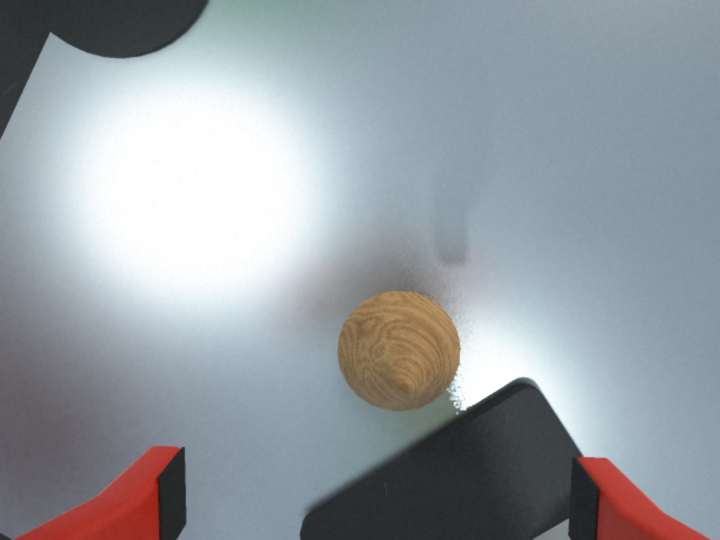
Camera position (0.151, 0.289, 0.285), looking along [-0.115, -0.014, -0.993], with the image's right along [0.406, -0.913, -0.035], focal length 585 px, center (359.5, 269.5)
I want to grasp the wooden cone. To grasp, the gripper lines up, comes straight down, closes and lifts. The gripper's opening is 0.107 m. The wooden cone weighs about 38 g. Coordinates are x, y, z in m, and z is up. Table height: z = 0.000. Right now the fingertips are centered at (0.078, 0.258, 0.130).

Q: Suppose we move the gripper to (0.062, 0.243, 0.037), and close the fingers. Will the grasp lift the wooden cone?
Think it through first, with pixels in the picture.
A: Open fingertips: (271, 430) and (514, 436)
Their height above the table: 0.037 m
Way in: clear.
Between the pads: nothing. They close 0.003 m to the side of it.
Answer: No

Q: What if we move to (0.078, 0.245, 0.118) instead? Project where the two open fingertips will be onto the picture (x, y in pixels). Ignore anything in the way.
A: (236, 483) and (594, 493)

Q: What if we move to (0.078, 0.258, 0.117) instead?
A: (200, 464) and (555, 474)

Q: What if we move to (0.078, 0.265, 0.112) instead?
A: (182, 447) and (528, 456)

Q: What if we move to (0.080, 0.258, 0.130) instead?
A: (187, 481) and (571, 492)
